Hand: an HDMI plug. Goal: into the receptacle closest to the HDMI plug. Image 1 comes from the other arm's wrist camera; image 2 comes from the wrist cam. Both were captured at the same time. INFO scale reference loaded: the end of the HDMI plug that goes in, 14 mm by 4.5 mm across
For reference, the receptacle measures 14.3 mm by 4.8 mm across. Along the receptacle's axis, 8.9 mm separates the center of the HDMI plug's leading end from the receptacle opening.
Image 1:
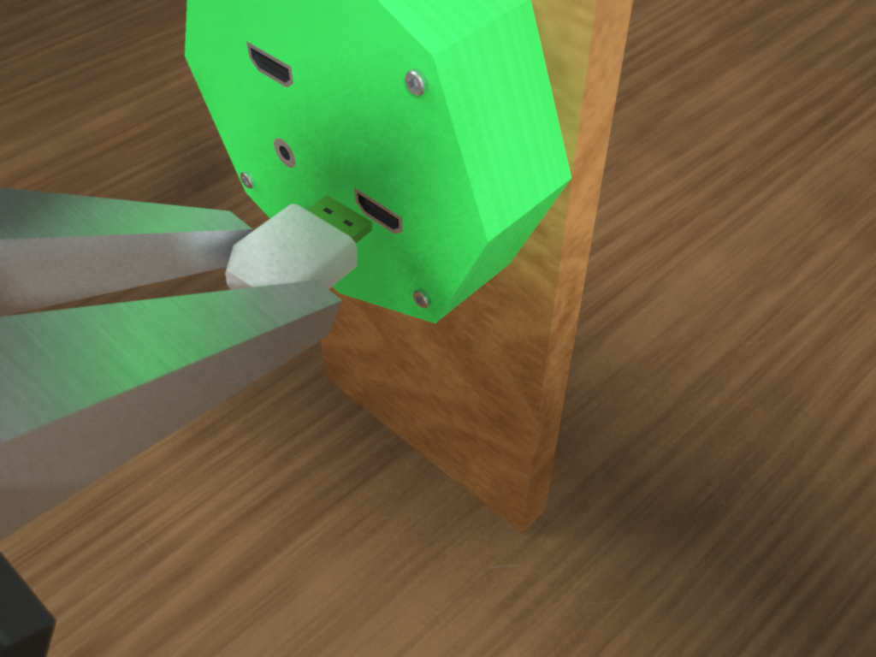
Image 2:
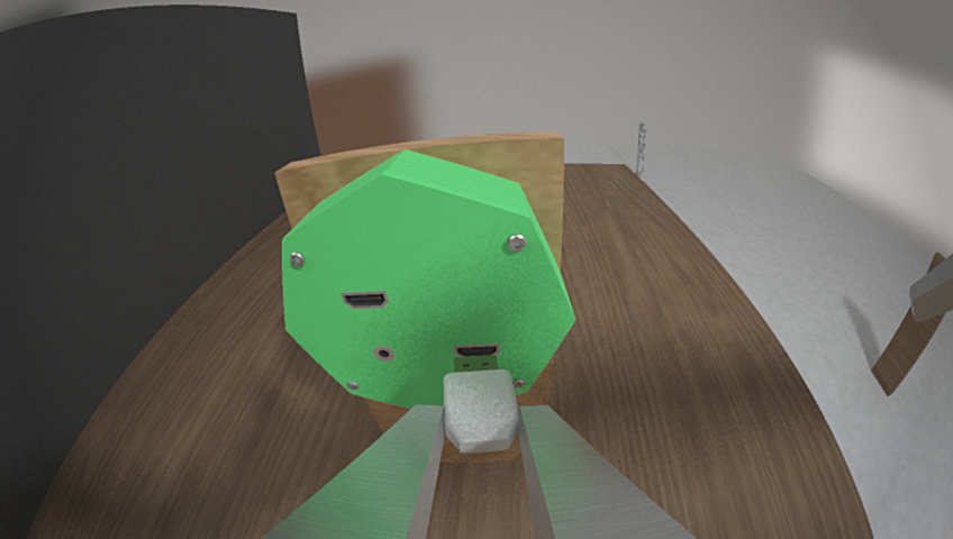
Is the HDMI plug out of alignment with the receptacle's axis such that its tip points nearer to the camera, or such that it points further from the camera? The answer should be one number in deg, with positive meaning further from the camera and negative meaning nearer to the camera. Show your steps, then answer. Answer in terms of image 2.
Tip at [474, 360]
30 mm back along its center line: [483, 436]
If it were straight, that would be at [472, 438]
The difference has a component of 2.4 px nearer to the camera
At about 1.71 px/mm, that's 2.4 / 1.71 = 1.4 mm
Its tail end leans asin(1.4 / 30) = 3° that way, so its tip points further from the camera
Final answer: 3

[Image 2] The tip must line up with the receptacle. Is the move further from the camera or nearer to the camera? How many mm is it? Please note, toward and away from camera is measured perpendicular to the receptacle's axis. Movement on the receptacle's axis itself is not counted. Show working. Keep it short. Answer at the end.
Image 2: tip at [474, 360], receptacle at [477, 351]
Image 1: tip at [349, 214], receptacle at [378, 213]
Let g be the gap along the axis, d the offset away from image 2's camera, and s the offset to the right in image 2
s ≈ -0.7 mm
In image 2 it looks 3.0 mm out along the axis: 0.73 g + 0.69 d = 3.0
In image 1 it looks -3.4 mm across the axis (down is positive): 0.57 d + 0.82 s = -3.4
Solving: g = 8.8 mm, d = -5.0 mm
Final answer: 5.0 mm further

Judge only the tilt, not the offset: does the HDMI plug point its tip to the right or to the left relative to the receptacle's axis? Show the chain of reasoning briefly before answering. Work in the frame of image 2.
Tip at [474, 360]
30 mm back along its center line: [483, 436]
If it were straight, that would be at [472, 438]
The difference has a component of 11.2 px to the right
At about 3.67 px/mm, that's 11.2 / 3.67 = 3.1 mm
Its tail end leans asin(3.1 / 30) = 6° that way, so its tip points to the left
Final answer: Left
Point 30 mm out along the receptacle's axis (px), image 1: [284, 276]
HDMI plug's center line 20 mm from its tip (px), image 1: [291, 259]
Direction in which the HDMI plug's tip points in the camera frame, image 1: [0.60, -0.58, 0.56]
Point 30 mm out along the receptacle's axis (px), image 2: [475, 421]
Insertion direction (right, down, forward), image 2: [0.02, -0.54, 0.84]
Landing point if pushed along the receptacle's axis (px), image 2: [475, 341]
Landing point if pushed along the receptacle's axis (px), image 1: [376, 197]

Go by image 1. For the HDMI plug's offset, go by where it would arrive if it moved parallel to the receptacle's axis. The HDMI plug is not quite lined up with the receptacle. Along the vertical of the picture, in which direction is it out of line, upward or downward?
Upward

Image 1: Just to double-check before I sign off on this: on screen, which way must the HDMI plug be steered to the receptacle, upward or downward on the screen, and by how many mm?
Downward, 3.5 mm
